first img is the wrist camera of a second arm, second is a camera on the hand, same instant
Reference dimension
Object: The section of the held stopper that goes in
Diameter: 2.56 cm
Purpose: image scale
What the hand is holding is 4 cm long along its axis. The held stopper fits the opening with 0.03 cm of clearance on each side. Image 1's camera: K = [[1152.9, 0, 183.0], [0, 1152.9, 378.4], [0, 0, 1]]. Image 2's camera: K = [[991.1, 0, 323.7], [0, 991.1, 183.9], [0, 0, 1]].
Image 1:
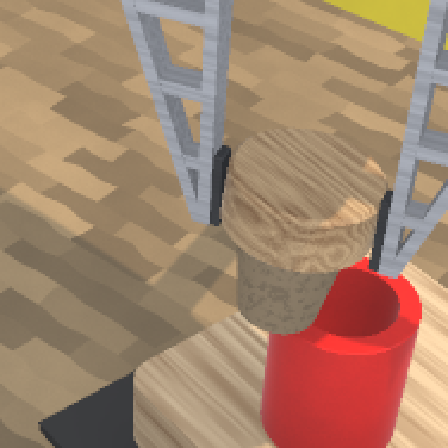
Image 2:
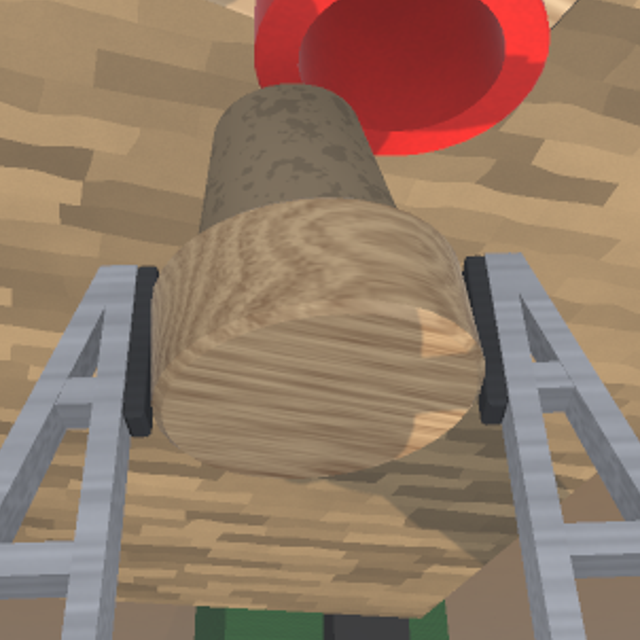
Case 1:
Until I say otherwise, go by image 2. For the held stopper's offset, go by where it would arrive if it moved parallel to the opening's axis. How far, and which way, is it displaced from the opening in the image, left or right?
15.4 mm left

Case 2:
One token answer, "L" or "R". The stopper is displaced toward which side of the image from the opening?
L

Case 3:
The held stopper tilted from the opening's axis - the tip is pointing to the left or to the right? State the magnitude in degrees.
Left, 5 degrees

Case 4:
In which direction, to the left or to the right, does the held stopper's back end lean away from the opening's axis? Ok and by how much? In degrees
Right, 5 degrees

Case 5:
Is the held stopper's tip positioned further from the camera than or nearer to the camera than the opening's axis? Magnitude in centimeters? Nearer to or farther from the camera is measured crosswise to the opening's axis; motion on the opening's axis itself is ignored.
Further, 1.07 cm

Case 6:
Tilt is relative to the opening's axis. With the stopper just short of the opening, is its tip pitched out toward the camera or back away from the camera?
Back away from the camera

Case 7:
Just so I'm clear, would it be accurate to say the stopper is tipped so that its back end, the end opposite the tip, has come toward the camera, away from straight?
Yes
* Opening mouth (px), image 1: [347, 301]
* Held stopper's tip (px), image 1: [276, 306]
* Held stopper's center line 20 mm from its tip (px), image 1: [292, 243]
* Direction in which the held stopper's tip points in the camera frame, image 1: [-0.12, 0.69, 0.71]
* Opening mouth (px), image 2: [401, 61]
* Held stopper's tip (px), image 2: [287, 138]
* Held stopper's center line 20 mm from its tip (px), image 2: [302, 256]
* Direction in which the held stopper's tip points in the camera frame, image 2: [-0.12, -0.74, 0.66]
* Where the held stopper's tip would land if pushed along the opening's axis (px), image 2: [287, 126]
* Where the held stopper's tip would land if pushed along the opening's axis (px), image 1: [276, 312]

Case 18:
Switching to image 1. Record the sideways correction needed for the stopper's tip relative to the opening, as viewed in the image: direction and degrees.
Right, 5°

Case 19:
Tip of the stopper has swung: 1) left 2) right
1

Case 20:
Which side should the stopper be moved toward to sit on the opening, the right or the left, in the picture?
right

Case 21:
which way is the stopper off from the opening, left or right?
left
